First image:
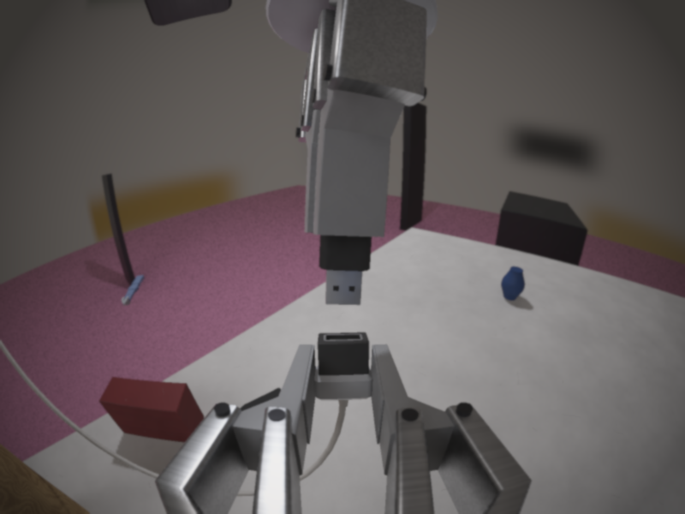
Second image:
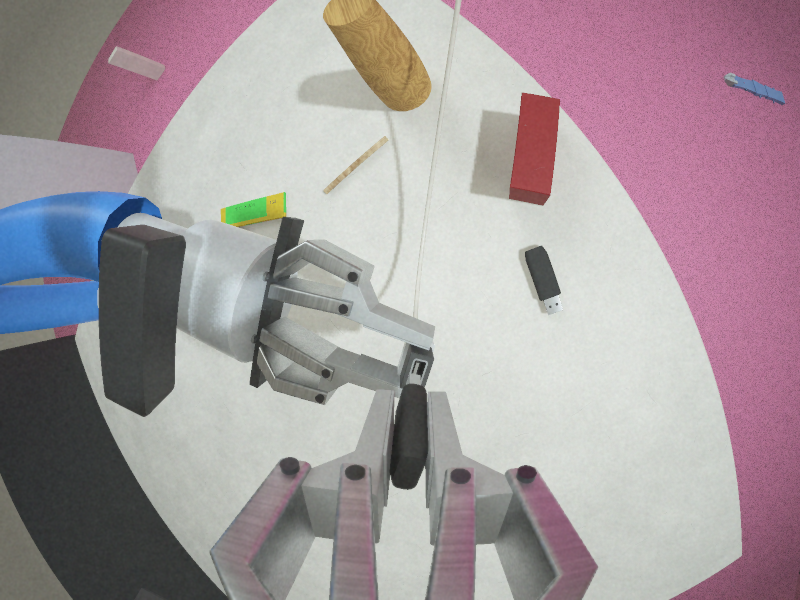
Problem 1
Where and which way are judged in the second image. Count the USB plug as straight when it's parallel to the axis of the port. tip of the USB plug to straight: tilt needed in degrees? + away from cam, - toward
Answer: +2°
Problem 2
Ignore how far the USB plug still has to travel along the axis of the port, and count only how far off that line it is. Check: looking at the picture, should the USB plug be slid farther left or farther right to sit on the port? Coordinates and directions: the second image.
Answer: Farther right
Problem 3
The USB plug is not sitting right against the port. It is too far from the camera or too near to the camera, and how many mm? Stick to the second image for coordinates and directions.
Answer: Too near to the camera, by 1 mm.
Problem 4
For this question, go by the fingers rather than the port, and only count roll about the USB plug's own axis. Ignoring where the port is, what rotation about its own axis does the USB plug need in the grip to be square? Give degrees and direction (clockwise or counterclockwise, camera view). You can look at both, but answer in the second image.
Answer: 13° counterclockwise
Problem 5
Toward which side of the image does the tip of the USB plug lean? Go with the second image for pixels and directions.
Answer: Right
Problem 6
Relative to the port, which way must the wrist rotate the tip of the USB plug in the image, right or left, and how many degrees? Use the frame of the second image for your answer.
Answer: Left, 2 degrees
